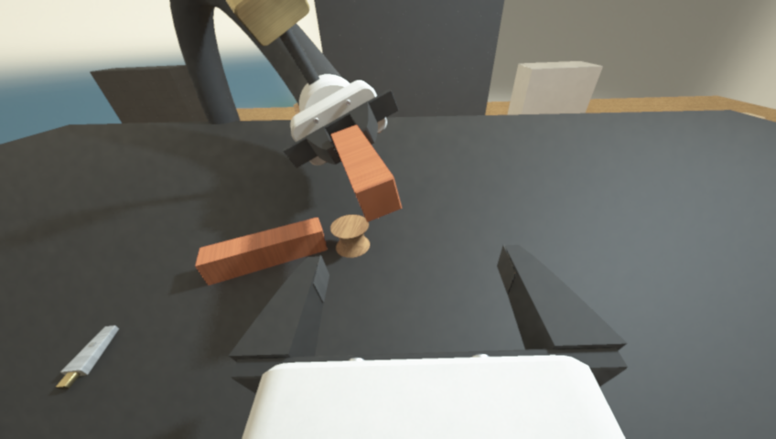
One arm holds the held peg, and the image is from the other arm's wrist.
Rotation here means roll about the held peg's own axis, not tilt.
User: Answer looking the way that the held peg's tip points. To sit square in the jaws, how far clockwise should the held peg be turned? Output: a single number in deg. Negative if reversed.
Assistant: 9

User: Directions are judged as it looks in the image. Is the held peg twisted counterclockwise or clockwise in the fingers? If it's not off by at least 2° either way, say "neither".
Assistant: Clockwise

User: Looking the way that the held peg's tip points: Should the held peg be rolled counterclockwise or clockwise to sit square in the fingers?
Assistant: Clockwise

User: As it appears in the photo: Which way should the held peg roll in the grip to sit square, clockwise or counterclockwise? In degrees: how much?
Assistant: 9° counterclockwise
